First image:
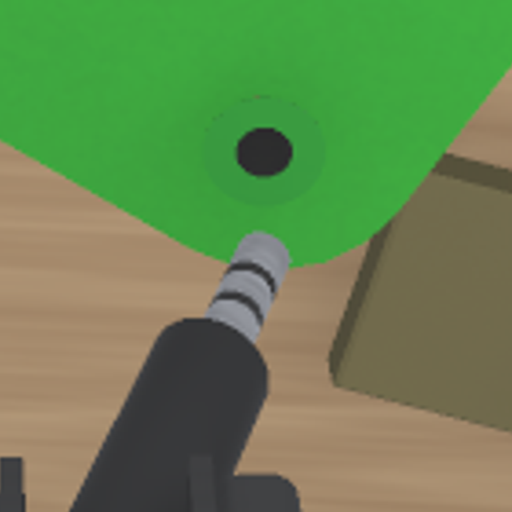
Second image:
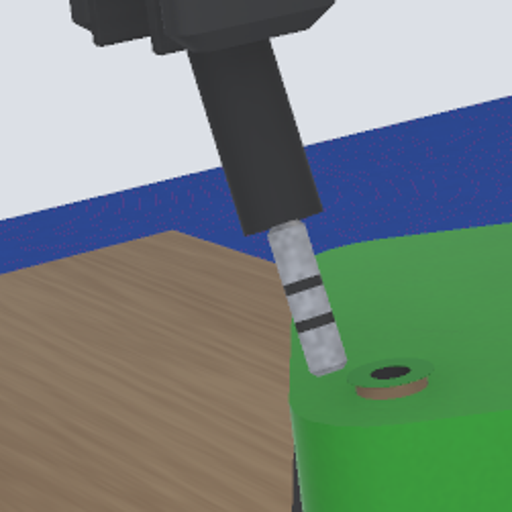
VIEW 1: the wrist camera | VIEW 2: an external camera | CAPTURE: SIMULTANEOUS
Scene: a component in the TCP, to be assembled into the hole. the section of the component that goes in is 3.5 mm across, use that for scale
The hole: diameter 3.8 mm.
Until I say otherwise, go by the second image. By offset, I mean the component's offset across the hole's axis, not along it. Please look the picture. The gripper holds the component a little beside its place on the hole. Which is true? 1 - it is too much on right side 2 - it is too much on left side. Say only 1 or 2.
2

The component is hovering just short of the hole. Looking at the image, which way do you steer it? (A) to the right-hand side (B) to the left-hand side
A

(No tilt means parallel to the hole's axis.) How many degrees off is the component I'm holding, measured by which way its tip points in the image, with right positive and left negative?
11°

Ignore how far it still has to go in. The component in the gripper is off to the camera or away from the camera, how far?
To the camera, 3.4 mm.

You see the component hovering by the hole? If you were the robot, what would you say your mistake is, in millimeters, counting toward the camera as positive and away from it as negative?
+3.4 mm

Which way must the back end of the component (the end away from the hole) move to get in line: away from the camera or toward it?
Toward it

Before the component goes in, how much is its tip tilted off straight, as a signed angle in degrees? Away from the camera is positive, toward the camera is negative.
-15°

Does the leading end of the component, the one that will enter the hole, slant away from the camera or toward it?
toward
